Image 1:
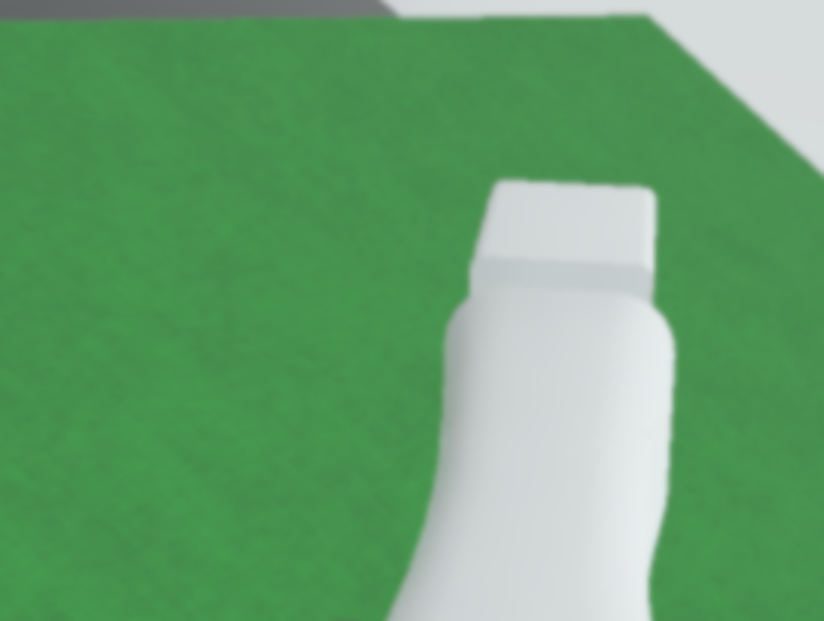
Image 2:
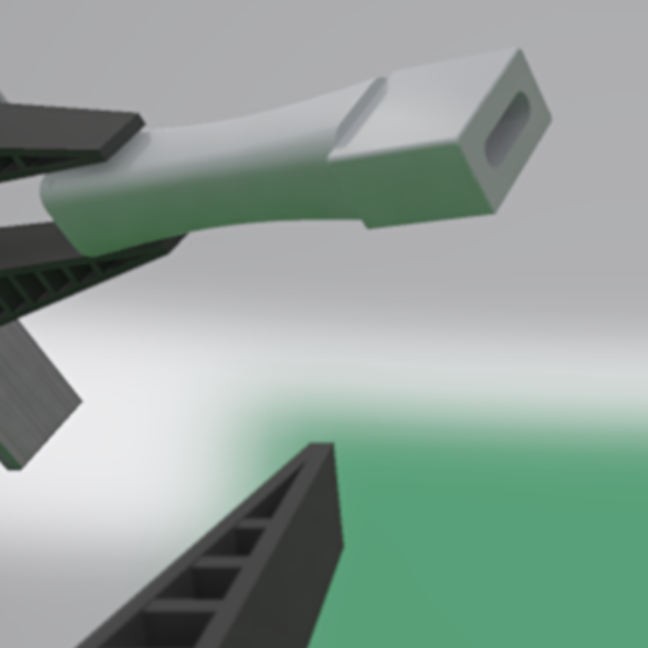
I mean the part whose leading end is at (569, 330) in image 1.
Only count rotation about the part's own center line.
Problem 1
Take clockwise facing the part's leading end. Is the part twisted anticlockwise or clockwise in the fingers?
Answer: Anticlockwise

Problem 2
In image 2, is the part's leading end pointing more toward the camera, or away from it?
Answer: Toward
